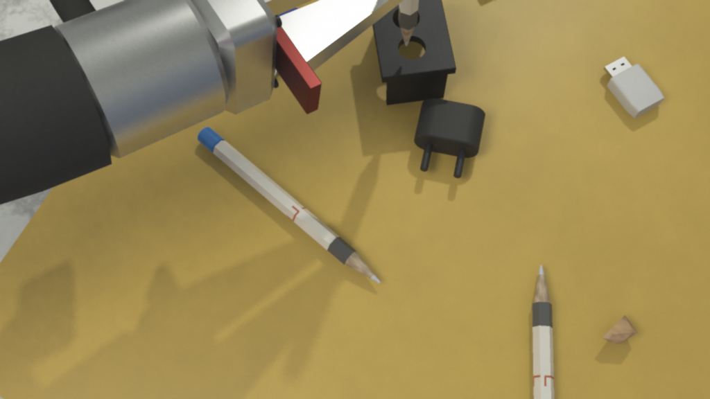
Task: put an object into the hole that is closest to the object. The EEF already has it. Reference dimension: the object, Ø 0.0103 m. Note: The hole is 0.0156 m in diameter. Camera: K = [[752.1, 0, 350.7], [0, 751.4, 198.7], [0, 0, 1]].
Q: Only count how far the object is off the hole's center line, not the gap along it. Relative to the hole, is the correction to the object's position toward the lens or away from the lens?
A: Away from the lens
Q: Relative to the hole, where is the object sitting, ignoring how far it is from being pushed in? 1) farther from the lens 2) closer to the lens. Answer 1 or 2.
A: 2
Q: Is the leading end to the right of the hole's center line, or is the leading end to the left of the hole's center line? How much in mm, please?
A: Left, 3 mm
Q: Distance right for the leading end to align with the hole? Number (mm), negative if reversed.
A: 3
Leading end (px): (406, 45)
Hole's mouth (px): (411, 47)
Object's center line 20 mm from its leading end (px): (407, 23)
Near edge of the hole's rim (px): (410, 59)
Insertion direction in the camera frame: [0.03, 0.36, 0.93]
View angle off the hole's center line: 33°
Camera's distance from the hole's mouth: 43.0 cm
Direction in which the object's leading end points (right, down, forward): [0.04, 0.38, 0.92]
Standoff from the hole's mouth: 9 mm
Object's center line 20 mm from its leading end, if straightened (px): (407, 23)
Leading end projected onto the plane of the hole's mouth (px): (405, 54)
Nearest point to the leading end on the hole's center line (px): (412, 38)
